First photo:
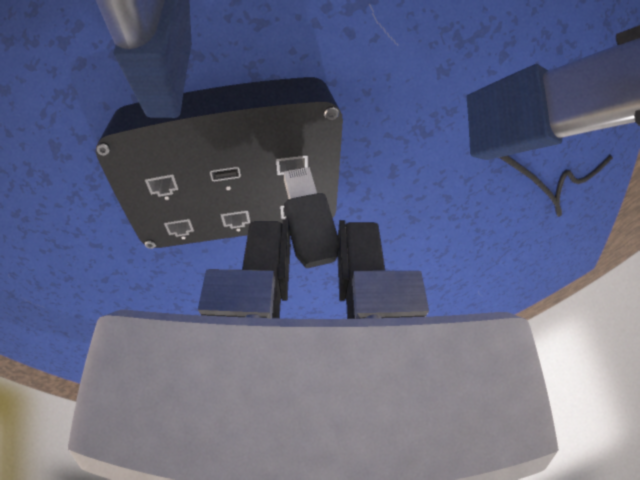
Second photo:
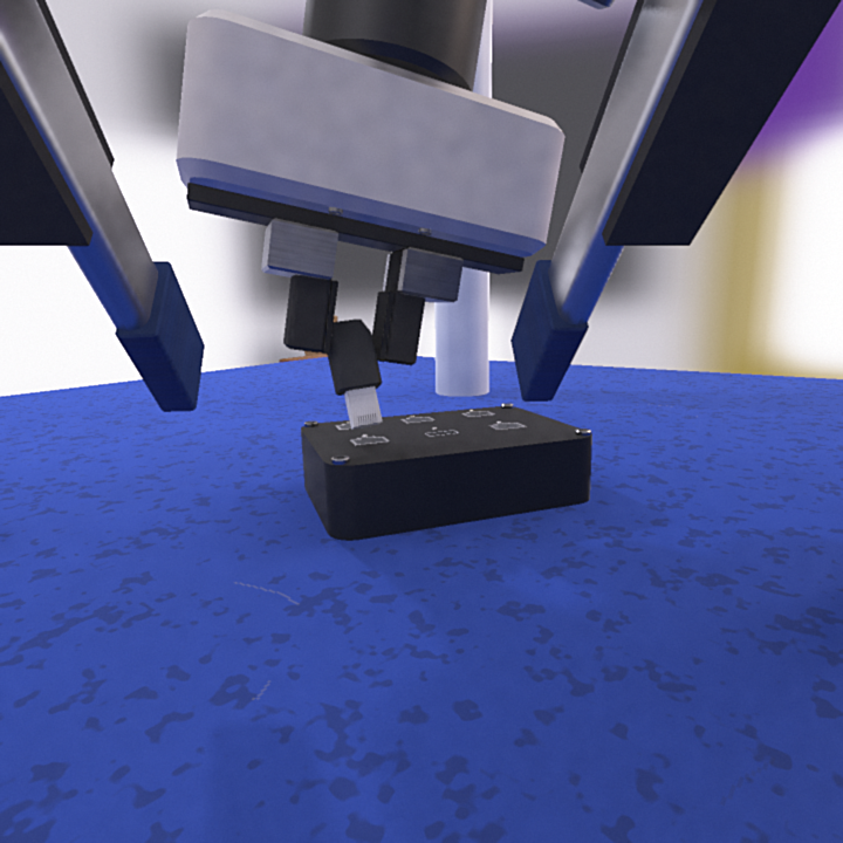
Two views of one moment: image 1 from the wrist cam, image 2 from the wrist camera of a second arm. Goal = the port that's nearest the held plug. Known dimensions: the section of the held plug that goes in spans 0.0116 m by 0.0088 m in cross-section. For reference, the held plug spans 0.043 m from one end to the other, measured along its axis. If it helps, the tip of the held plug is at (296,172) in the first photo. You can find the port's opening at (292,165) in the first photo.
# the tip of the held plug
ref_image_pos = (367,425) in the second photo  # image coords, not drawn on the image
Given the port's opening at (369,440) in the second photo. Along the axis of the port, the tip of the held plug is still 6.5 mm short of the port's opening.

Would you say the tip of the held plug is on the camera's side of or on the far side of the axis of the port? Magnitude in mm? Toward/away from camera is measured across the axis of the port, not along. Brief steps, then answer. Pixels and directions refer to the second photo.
The second photo: tip at (367,425), port at (369,440)
The first photo: tip at (296,172), port at (292,165)
Let g be the gap along the axis, d the offset away from the second photo's camera, and s the offset to the right in the second photo
s ≈ -0.8 mm
In the second photo it looks 6.1 mm out along the axis: 0.97 g + 0.24 d = 6.1
In the first photo it looks 3.7 mm out along the axis: 0.62 g + 0.73 d - 0.29 s = 3.7
Solving: g = 6.5 mm, d = -0.7 mm
Answer: 0.7 mm to the camera's side
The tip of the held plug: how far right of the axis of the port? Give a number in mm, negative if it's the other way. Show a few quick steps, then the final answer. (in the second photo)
Tip at (367,425), port at (369,440)
Gap along the axis ≈ 6.5 mm
Pushed straight in, it lands at (367,441)
Its miss has a component of 2.0 px left
Scale that way ≈ 2.47 px/mm
Offset = 2.0 / 2.47 = 0.8 mm
Answer: -0.8
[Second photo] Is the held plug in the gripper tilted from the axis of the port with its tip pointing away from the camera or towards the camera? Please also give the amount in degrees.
19 degrees towards
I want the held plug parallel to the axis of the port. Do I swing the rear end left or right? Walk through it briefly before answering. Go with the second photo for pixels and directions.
Tip at (367,425)
30 mm back along its center line: (351,354)
If it were straight, that would be at (363,351)
The difference has a component of 12.6 px left
At about 2.51 px/mm, that's 12.6 / 2.51 = 5.0 mm
Its rear end leans asin(5.0 / 30) = 10° that way, so its tip points right
Answer: right
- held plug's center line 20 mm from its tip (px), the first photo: (307,212)
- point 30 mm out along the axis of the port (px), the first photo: (302,210)
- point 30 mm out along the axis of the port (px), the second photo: (366,367)
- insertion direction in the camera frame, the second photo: [0.02, 0.98, 0.21]
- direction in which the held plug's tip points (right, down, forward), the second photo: [0.22, 0.97, -0.10]
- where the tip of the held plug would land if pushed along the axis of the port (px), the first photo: (294,164)
